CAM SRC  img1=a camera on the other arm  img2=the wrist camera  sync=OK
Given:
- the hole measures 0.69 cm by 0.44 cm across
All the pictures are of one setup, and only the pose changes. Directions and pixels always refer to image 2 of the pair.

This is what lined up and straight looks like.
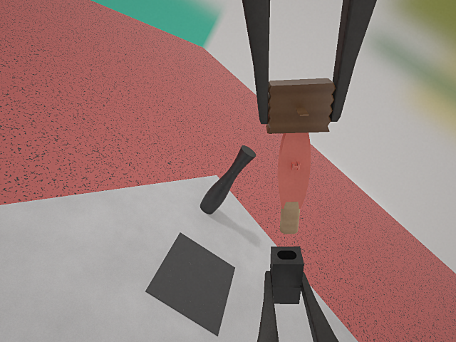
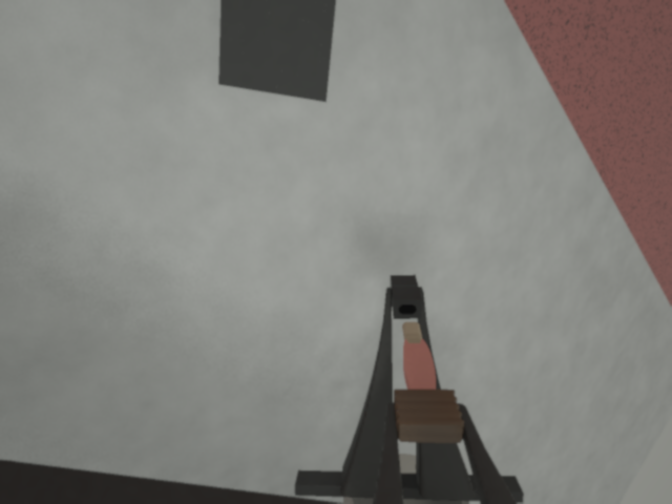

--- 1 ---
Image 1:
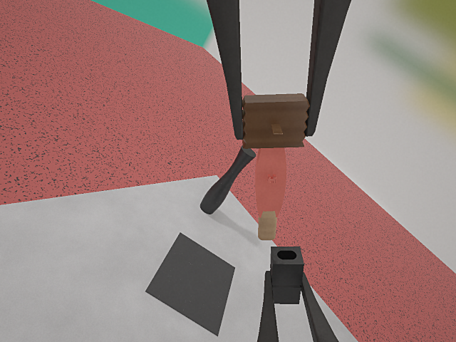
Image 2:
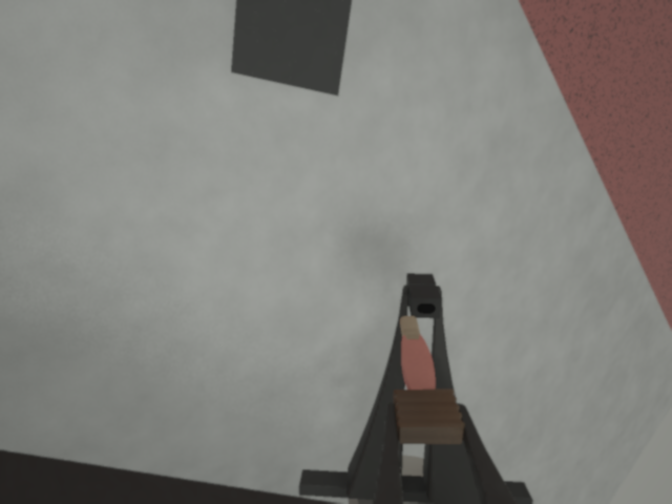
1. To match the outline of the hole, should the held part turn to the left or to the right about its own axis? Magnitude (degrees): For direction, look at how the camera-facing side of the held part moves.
2.4 degrees right

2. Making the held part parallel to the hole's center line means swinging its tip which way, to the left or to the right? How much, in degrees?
0.3 degrees right

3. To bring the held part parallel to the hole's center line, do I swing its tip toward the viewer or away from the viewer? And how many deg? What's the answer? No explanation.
3.6 degrees away

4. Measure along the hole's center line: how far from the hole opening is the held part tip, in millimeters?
9 mm

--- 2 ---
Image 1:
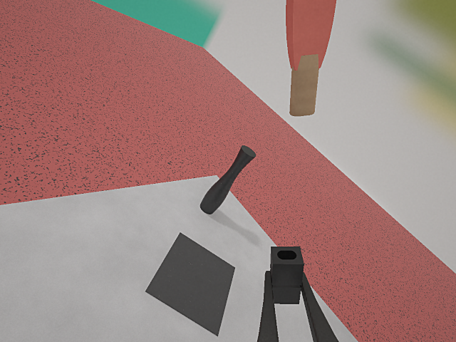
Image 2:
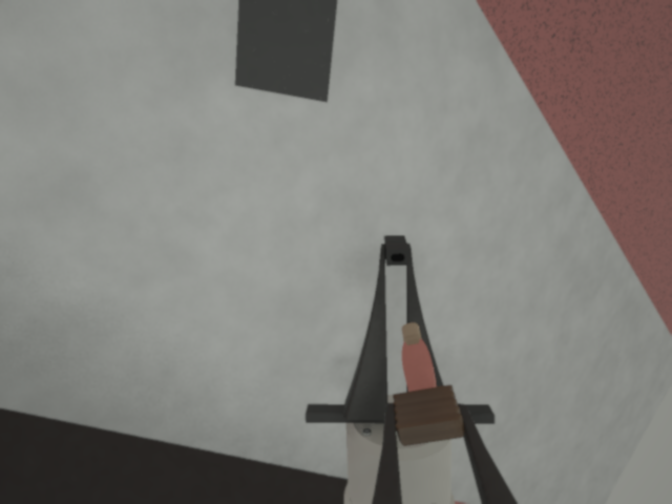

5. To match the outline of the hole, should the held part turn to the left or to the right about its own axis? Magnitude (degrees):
12.1 degrees right

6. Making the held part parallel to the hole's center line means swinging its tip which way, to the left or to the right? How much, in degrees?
0.5 degrees left

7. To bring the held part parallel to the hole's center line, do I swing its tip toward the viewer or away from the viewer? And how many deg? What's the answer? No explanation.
0.3 degrees away

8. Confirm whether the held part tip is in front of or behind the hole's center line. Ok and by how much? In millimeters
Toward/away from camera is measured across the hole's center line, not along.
6 mm behind

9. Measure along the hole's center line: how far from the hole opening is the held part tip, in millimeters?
55 mm

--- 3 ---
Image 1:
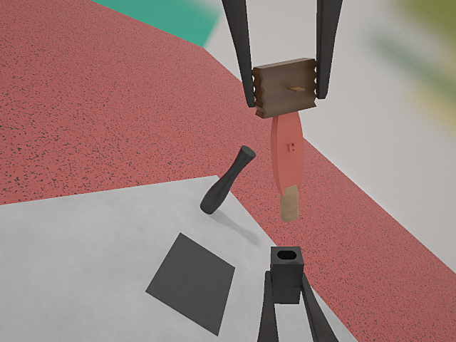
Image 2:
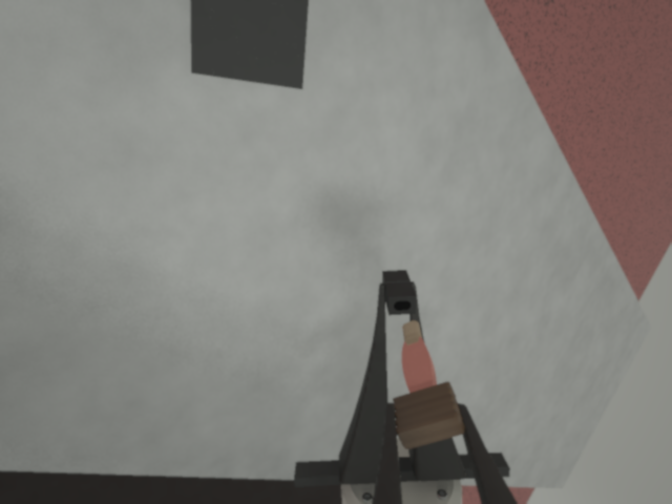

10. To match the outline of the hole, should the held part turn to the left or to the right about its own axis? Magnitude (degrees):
21.8 degrees right

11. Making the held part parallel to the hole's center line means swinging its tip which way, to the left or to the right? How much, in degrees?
3.6 degrees left

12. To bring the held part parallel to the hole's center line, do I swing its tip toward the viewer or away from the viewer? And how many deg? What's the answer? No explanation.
4.3 degrees toward

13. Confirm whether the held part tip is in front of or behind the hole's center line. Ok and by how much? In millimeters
1 mm in front

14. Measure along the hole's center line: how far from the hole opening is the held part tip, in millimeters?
16 mm

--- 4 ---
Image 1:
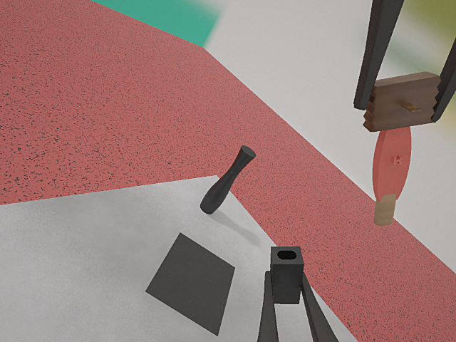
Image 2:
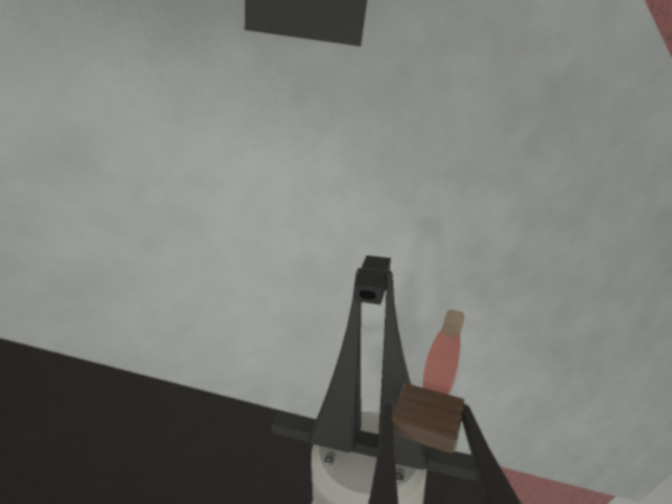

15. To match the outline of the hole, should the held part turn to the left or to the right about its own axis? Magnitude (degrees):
1.7 degrees right

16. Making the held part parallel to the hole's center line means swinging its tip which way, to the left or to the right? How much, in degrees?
7.3 degrees left

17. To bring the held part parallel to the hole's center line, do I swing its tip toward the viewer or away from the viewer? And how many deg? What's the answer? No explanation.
1.6 degrees away

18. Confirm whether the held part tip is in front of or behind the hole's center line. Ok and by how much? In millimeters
9 mm in front

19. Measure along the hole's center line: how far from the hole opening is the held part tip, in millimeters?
11 mm
